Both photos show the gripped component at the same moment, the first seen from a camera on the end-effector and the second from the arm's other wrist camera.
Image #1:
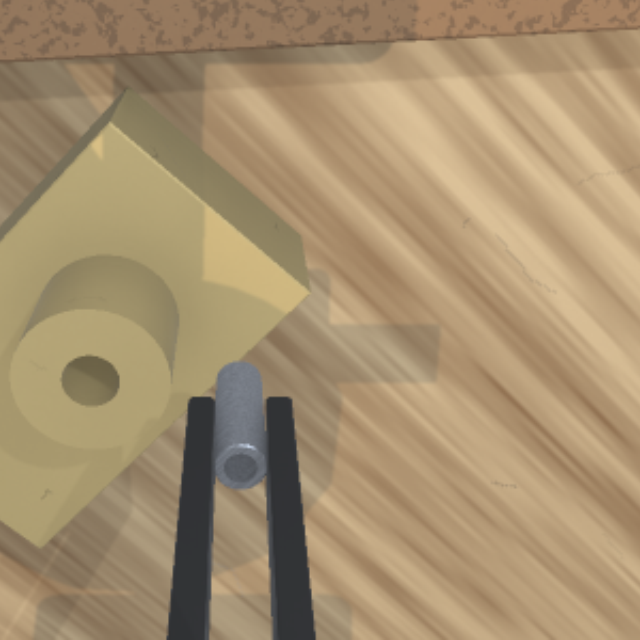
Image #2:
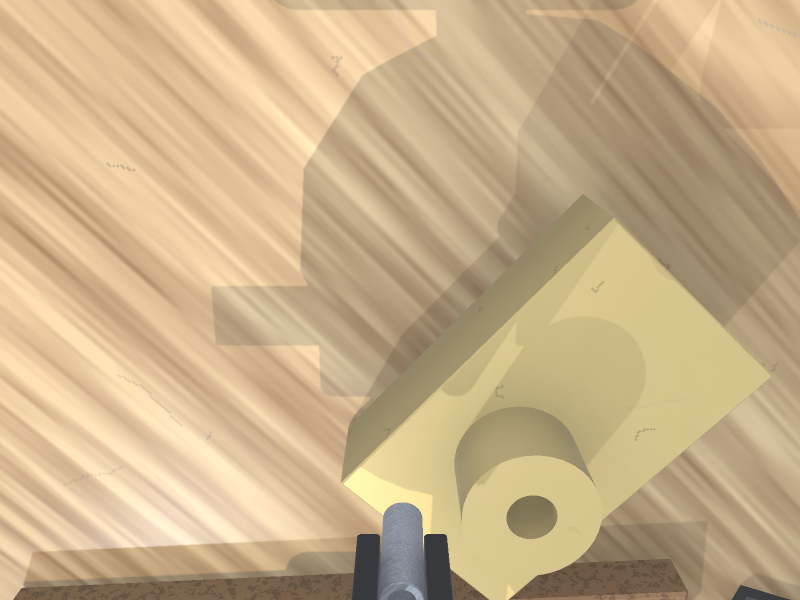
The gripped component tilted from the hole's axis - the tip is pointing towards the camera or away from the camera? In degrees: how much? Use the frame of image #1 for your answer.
1° away
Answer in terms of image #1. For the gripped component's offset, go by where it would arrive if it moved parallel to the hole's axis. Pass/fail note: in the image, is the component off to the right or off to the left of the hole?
Off to the right
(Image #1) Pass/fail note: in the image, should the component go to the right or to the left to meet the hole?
To the left
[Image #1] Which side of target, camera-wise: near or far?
Near.
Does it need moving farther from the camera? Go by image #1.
Yes.
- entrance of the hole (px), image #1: [90, 381]
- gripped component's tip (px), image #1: [239, 381]
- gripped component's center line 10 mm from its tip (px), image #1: [239, 427]
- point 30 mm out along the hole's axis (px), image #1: [39, 557]
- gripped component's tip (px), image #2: [402, 519]
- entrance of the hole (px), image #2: [531, 517]
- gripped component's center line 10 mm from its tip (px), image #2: [402, 563]
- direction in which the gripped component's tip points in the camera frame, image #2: [0.01, -0.33, 0.94]
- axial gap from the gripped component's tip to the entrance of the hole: 0 mm
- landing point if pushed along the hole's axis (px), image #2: [402, 518]
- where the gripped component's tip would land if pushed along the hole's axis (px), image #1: [239, 380]
